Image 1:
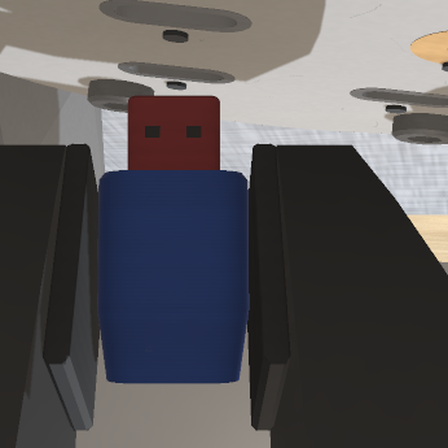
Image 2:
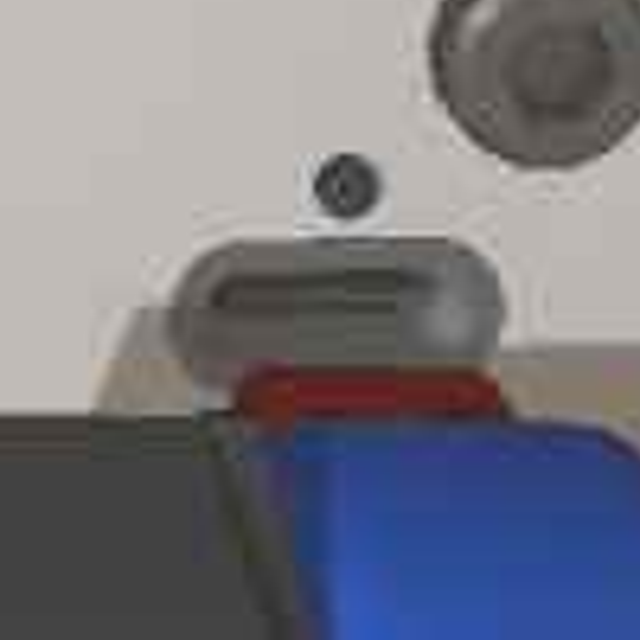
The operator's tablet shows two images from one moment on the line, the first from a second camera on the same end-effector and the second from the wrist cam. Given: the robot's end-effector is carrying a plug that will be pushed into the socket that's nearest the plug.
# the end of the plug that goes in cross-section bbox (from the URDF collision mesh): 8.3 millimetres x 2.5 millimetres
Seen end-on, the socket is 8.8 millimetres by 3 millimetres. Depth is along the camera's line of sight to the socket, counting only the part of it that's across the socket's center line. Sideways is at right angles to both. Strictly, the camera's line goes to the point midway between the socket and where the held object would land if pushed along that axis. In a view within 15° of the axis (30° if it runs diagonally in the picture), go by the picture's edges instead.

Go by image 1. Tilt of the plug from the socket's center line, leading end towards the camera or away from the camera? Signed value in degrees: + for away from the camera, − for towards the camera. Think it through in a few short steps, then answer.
If it were straight, the plug would be seen about 78° from end-on
It's seen about 77° from end-on
Its tail end leans 78 - 77 = 1° towards the camera, so its leading end points away from the camera
Answer: 1
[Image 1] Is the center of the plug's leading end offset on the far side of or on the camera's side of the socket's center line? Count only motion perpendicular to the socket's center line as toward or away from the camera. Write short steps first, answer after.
Image 1: leading end at (173, 97), socket at (176, 72)
Image 2: leading end at (364, 400), socket at (336, 315)
Let g be the gap along the axis, d the offset away from image 1's camera, and s the offset to the right in image 1
s ≈ 0.0 mm
In image 1 it looks 2.2 mm out along the axis: 0.97 g + 0.23 d = 2.2
In image 2 it looks 2.3 mm out along the axis: 0.56 g - 0.62 d - 0.55 s = 2.3
Solving: g = 2.6 mm, d = -1.4 mm
Answer: Camera's side
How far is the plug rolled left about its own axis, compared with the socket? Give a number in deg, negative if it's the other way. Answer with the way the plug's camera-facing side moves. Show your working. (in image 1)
Across its leading end, its midline runs from (128, 97) to (219, 97)
Matched to the socket, that would run from (128, 97) to (219, 98)
So it's rolled about 1° left
Answer: 1
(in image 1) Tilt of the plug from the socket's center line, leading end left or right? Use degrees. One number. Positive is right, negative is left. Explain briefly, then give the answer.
Leading end at (173, 97)
20 mm back along its center line: (173, 322)
If it were straight, that would be at (149, 320)
The difference has a component of 23.2 px right
At about 11.36 px/mm, that's 23.2 / 11.36 = 2.0 mm
Its tail end leans asin(2.0 / 20) = 6° that way, so its leading end points left
Answer: -6
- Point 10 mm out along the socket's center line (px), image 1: (164, 180)
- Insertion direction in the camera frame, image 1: [0.10, -0.99, 0.08]
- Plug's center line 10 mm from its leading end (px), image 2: (467, 585)
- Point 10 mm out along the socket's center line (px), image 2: (470, 482)
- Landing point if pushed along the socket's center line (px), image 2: (331, 357)
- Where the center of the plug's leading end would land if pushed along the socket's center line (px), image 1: (176, 69)
